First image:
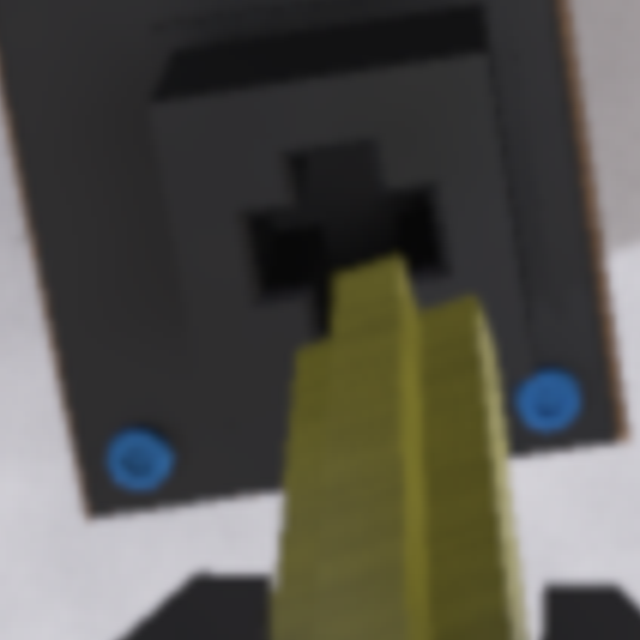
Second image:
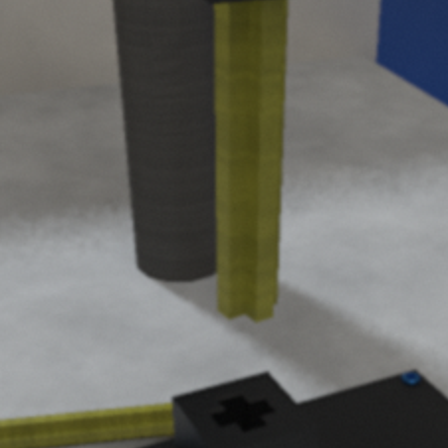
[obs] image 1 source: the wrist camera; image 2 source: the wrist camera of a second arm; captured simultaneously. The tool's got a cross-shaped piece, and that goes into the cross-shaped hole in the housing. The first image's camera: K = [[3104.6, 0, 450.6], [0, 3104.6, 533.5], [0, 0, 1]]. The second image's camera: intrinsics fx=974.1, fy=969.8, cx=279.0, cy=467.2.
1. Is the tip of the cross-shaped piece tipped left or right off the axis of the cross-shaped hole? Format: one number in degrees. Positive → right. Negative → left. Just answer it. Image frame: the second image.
-1
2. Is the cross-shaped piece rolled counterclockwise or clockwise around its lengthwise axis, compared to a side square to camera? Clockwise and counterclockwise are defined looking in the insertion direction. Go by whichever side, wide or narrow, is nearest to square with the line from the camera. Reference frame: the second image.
Counterclockwise
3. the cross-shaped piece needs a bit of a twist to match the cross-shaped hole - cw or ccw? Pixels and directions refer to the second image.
cw
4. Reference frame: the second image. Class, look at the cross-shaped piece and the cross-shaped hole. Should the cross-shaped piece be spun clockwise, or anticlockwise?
clockwise
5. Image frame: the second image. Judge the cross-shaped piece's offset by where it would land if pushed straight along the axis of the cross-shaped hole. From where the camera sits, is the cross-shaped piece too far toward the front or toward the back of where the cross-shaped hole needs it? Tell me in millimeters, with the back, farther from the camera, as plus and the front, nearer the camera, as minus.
-4.2 mm
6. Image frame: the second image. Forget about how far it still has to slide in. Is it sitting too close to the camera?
Yes
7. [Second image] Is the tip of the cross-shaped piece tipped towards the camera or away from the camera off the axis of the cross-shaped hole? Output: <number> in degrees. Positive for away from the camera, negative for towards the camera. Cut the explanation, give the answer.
1
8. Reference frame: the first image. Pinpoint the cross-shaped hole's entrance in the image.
(344, 244)
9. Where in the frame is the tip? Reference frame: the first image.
(396, 352)
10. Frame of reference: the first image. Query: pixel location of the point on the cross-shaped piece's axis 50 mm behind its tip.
(399, 609)
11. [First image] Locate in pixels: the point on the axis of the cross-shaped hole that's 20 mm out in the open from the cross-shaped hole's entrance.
(335, 314)
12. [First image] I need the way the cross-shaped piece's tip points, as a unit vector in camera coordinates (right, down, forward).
[-0.02, -0.32, 0.95]
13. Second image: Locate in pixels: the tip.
(247, 307)
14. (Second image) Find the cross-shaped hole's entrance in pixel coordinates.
(243, 410)
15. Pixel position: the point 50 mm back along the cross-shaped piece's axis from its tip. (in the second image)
(251, 61)
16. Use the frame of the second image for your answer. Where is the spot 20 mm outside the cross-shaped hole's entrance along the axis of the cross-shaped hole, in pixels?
(242, 336)
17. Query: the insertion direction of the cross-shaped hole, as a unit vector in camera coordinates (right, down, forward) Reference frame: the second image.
[-0.01, 0.78, 0.62]
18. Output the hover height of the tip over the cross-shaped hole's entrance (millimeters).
29.6 mm
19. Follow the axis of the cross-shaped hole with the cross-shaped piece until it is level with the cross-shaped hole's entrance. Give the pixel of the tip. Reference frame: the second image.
(249, 421)
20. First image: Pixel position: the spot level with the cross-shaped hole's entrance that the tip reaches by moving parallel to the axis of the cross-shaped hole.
(403, 243)
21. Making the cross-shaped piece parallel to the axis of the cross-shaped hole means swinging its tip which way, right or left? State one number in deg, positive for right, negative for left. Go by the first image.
1
